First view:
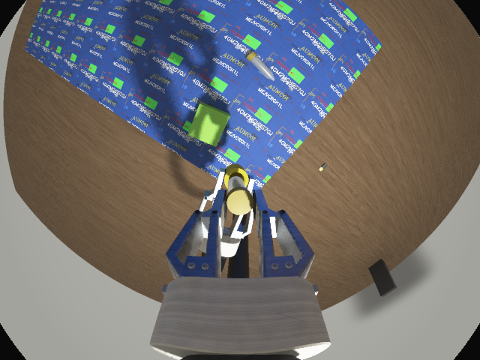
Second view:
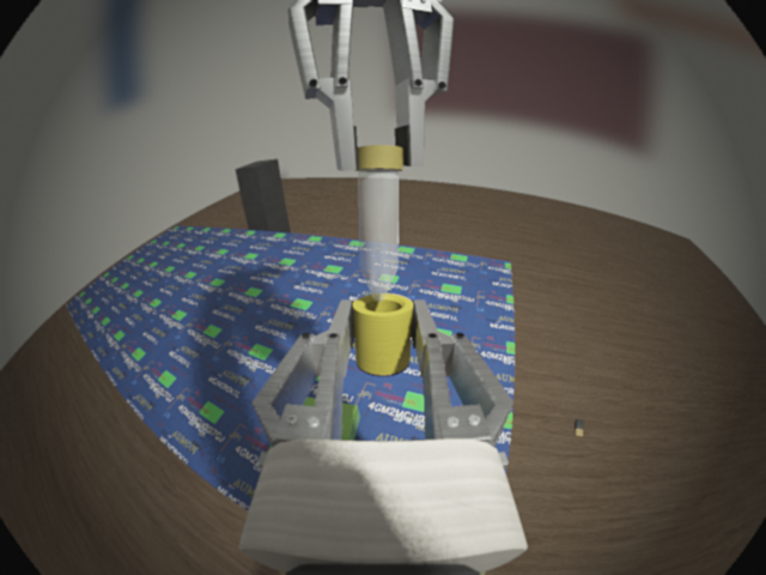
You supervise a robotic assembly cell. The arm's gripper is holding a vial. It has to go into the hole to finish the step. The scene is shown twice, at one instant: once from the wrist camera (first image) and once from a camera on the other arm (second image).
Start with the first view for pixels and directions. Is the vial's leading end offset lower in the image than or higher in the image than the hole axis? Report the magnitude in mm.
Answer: higher, 0.2 mm
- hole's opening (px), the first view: (236, 180)
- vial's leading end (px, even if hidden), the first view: (234, 180)
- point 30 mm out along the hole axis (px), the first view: (237, 185)
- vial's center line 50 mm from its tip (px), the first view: (237, 190)
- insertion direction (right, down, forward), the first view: [-0.09, -0.25, 0.96]
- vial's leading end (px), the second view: (379, 299)
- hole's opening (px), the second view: (383, 303)
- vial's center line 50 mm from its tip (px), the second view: (378, 221)
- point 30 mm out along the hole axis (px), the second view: (383, 258)
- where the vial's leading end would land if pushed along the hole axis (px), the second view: (379, 303)
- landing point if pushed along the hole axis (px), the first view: (234, 180)
